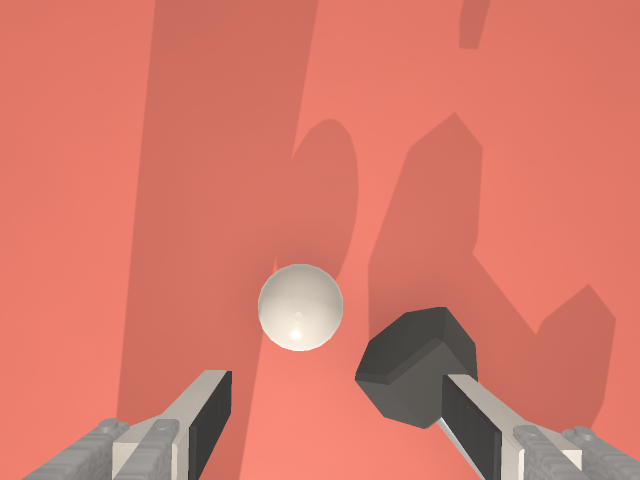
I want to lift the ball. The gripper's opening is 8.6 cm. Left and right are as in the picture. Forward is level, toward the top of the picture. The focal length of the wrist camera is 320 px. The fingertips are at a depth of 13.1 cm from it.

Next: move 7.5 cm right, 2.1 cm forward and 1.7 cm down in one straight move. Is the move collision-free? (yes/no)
yes
